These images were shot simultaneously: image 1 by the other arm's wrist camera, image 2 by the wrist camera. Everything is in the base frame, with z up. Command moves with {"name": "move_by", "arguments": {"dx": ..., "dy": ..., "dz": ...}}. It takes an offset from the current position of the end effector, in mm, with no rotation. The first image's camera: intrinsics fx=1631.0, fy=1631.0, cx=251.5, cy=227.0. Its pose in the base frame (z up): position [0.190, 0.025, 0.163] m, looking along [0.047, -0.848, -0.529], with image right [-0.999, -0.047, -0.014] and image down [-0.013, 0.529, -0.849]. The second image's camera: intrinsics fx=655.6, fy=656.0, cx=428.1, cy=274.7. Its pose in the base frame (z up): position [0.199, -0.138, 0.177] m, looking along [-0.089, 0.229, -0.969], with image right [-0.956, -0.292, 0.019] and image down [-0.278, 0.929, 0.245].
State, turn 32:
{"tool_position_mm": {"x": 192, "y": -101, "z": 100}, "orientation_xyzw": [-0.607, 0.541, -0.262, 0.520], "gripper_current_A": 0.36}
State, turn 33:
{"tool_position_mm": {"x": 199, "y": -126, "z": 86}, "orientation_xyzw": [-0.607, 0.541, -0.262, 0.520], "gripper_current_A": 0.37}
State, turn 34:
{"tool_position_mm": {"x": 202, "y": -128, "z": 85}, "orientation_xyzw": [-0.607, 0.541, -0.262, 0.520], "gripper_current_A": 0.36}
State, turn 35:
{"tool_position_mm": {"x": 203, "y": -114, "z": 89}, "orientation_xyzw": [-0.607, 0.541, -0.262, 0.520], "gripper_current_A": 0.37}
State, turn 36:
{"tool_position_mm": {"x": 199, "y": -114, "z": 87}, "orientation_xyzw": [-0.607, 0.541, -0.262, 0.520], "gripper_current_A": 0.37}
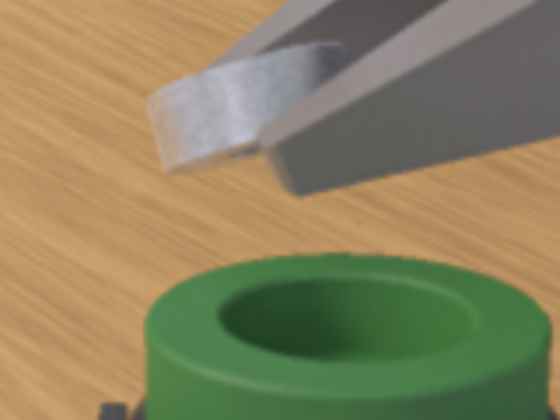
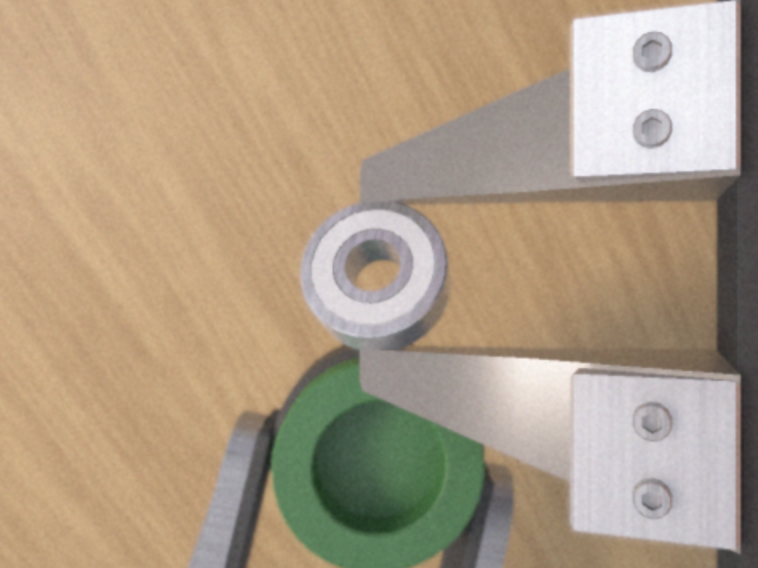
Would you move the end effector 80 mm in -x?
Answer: {"name": "move_by", "arguments": {"dx": -80, "dy": 0, "dz": 0}}
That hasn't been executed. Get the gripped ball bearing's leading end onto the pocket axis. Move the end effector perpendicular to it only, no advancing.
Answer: {"name": "move_by", "arguments": {"dx": -8, "dy": 27, "dz": 7}}
